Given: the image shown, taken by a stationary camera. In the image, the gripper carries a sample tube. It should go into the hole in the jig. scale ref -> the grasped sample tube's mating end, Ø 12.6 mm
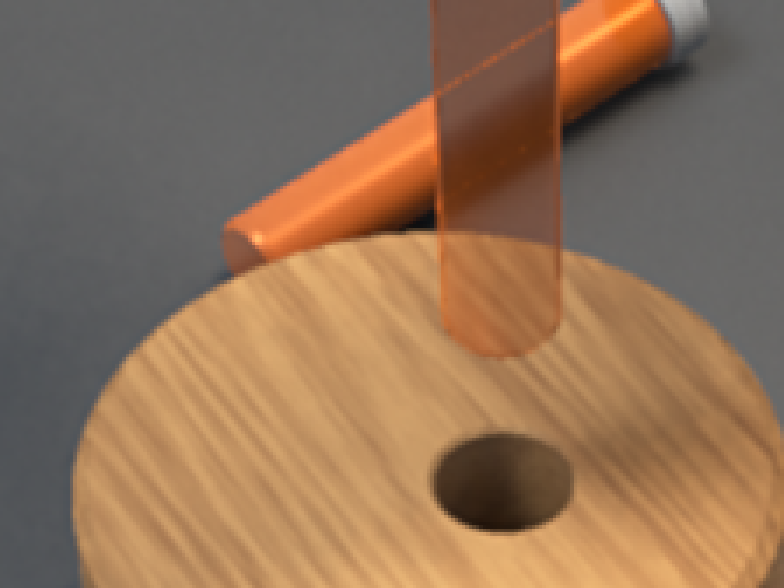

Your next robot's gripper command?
It's lined up and straight, so guide it straight in.
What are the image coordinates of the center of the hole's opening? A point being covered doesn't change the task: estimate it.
x=503, y=478
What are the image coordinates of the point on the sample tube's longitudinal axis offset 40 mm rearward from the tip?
x=495, y=30
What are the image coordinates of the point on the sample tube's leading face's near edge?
x=502, y=357
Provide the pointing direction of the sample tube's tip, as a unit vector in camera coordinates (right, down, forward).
[0.11, 0.72, 0.68]
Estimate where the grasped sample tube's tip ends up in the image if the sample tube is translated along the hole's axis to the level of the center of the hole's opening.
x=506, y=480
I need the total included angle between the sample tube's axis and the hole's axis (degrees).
0.2°
